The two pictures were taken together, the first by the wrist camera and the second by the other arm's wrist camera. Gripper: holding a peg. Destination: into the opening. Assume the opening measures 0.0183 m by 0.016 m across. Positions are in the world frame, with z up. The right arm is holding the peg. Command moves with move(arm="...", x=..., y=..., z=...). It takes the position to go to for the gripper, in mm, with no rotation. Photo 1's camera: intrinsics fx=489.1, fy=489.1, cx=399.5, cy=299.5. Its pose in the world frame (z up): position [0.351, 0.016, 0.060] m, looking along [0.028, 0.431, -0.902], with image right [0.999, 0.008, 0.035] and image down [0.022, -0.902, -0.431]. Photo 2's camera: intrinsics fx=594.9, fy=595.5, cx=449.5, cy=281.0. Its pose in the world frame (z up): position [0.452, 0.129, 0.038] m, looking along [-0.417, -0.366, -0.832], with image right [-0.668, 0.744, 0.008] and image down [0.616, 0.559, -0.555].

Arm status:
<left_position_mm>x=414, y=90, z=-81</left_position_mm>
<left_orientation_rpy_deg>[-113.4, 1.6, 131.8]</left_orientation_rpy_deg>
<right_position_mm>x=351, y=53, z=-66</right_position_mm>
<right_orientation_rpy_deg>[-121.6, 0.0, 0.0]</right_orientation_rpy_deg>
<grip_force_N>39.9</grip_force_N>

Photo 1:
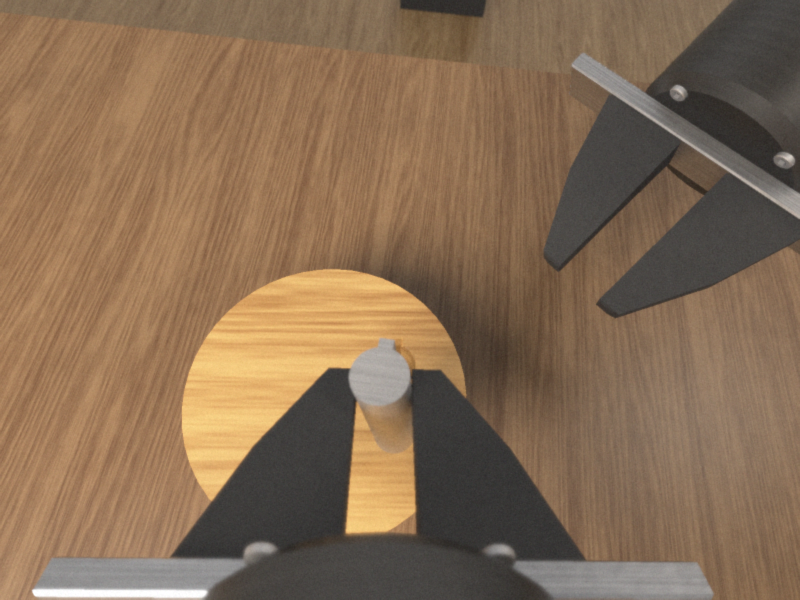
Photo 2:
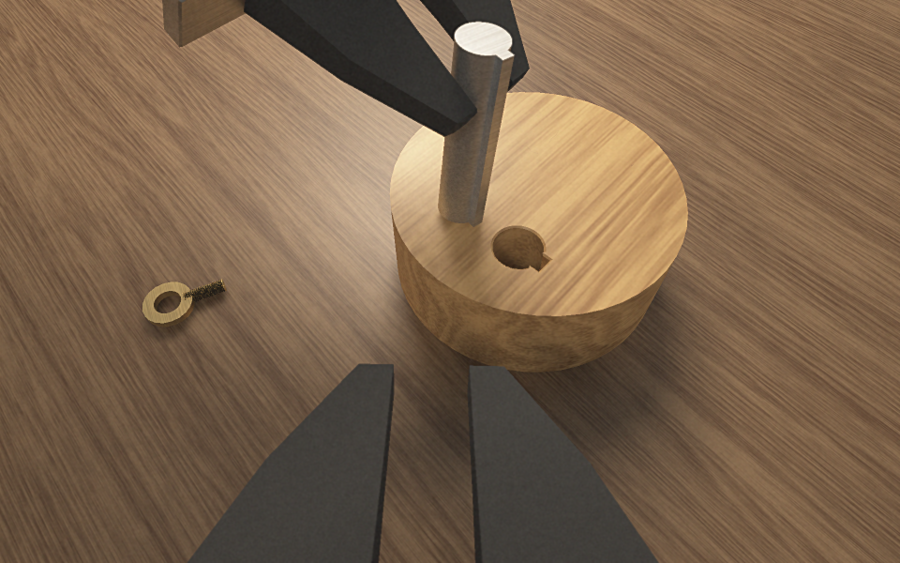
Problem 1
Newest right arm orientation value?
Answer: [-121.6, 0.0, 0.0]
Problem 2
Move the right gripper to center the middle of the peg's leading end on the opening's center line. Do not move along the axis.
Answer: move(arm="right", x=350, y=77, z=-66)
